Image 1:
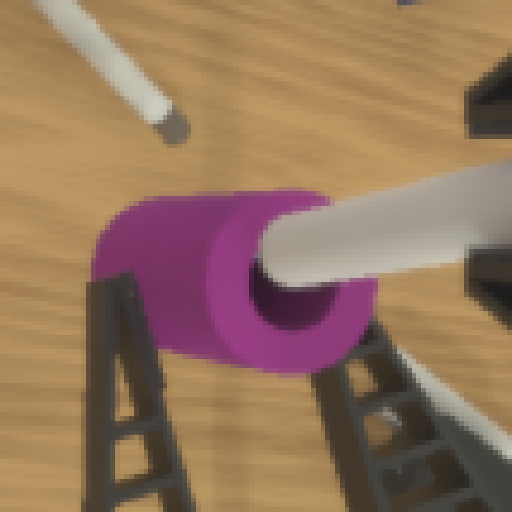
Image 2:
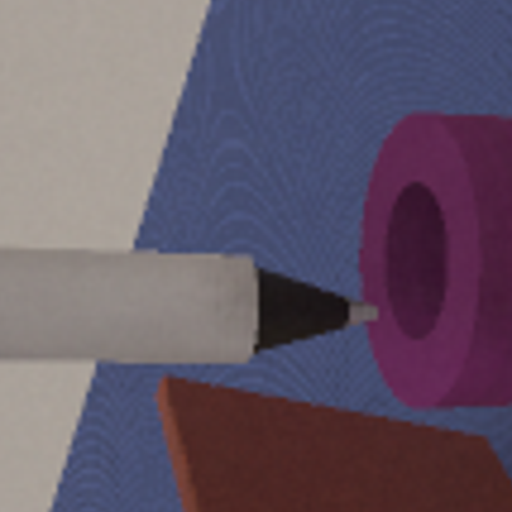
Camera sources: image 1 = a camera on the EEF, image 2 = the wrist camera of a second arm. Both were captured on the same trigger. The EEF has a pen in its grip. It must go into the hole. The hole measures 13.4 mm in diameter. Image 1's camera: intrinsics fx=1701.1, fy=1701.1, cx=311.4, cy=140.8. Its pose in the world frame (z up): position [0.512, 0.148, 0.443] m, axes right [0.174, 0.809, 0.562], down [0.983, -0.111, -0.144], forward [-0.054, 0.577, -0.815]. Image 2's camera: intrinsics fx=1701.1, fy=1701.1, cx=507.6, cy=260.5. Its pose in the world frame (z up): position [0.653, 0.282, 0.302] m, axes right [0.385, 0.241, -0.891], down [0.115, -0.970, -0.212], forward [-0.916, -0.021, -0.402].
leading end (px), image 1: (259, 257)
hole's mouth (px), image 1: (293, 282)
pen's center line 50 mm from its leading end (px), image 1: (434, 221)
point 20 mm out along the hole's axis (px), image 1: (355, 286)
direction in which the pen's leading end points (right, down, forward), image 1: [-0.40, 0.14, 0.90]
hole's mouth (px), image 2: (415, 260)
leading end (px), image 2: (377, 313)
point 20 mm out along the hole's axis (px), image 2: (185, 260)
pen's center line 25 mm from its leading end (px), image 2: (84, 305)
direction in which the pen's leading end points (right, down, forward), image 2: [0.93, 0.03, 0.37]
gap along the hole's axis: 1.5 mm
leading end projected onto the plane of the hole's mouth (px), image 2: (393, 312)
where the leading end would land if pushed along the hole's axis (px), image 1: (255, 257)
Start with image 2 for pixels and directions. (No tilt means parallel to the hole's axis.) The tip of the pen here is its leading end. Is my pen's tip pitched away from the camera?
No.
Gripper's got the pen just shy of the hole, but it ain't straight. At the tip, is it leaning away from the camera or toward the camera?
Toward
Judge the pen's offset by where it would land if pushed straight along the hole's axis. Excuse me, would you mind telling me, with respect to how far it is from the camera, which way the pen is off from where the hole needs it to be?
Too far from the camera
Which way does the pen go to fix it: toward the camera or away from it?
Toward the camera, 4.8 mm.
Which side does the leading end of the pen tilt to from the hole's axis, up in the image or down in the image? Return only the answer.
down
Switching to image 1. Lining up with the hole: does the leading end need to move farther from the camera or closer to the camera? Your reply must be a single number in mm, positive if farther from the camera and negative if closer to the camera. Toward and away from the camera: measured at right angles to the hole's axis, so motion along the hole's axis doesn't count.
5.9
